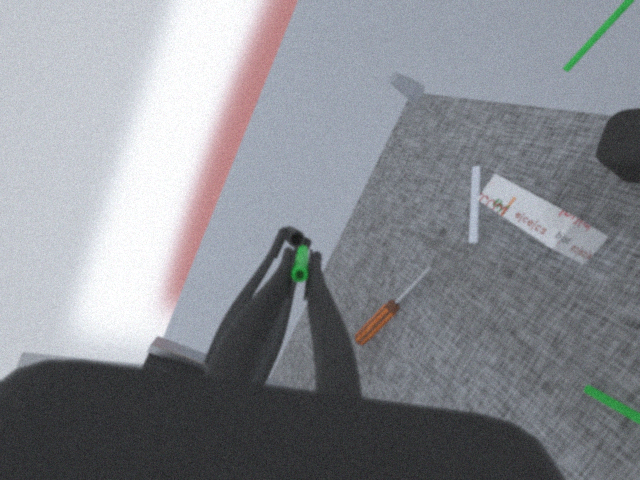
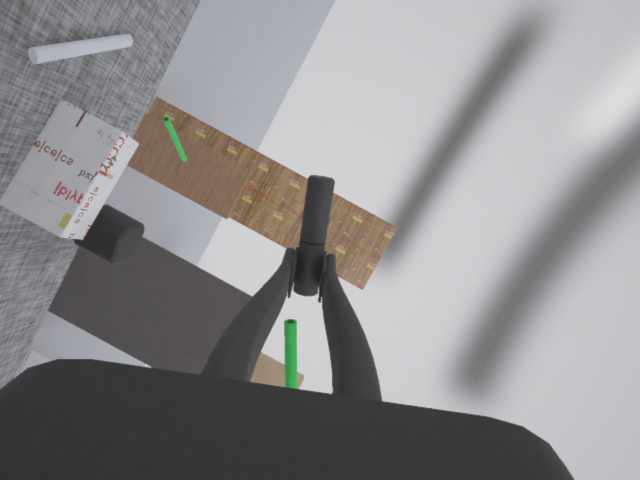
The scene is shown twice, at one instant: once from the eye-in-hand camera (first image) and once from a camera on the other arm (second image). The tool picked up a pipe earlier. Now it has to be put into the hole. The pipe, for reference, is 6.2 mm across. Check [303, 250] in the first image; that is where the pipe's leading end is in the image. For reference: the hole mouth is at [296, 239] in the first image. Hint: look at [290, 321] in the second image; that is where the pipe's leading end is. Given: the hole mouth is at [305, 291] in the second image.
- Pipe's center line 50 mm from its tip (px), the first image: [301, 260]
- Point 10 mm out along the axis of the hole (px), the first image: [298, 240]
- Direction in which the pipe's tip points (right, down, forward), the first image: [-0.01, -0.08, 1.00]
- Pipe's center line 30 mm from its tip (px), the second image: [291, 377]
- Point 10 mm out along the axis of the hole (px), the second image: [302, 310]
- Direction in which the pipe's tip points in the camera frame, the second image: [0.00, -0.97, -0.23]
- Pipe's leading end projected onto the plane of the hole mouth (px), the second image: [294, 293]
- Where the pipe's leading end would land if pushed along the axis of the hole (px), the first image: [300, 247]

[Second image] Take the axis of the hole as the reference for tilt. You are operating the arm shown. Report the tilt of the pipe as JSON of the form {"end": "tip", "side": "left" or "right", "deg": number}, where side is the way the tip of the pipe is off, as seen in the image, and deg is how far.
{"end": "tip", "side": "left", "deg": 8}

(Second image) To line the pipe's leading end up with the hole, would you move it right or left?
Right

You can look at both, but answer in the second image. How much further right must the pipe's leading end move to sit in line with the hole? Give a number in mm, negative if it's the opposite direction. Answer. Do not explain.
+5.0

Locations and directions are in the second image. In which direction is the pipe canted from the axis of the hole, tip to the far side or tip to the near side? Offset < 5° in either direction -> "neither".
neither

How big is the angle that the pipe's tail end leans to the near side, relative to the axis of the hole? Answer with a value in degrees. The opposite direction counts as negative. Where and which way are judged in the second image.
+3

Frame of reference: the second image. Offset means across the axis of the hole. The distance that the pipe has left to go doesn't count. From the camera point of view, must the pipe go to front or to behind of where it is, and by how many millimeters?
To behind, 4.2 mm

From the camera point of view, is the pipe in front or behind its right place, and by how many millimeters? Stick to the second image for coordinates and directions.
In front, 4.2 mm
